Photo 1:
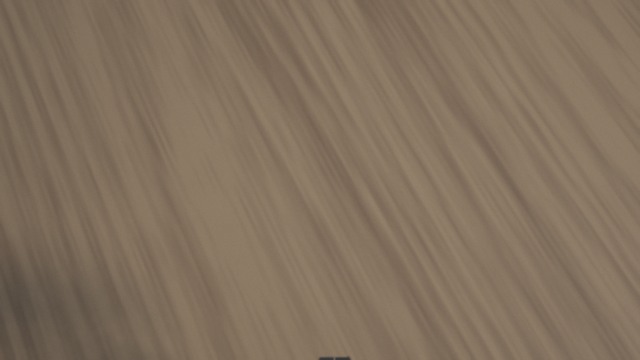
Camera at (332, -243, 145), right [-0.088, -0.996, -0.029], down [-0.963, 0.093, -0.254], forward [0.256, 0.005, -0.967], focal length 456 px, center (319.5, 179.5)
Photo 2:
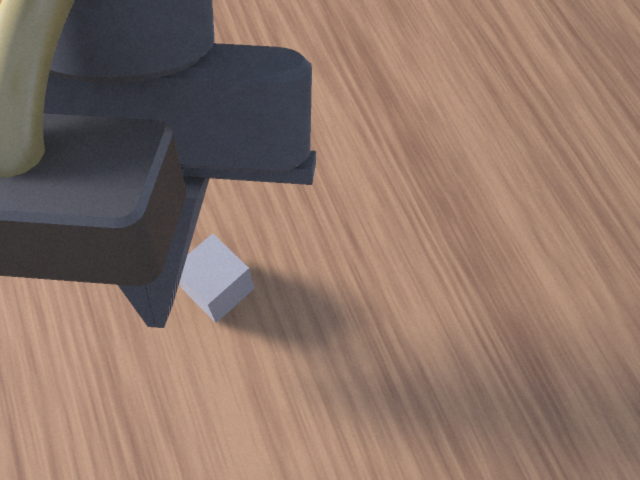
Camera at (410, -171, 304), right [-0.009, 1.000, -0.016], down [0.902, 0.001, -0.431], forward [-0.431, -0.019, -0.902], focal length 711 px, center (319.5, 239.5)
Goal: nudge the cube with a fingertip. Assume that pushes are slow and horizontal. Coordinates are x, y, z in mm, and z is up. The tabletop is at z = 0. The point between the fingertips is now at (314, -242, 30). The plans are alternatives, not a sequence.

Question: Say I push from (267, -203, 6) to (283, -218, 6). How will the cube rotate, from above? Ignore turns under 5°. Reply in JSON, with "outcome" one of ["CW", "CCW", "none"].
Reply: {"outcome": "none"}

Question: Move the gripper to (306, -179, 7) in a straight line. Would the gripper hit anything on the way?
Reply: Yes.
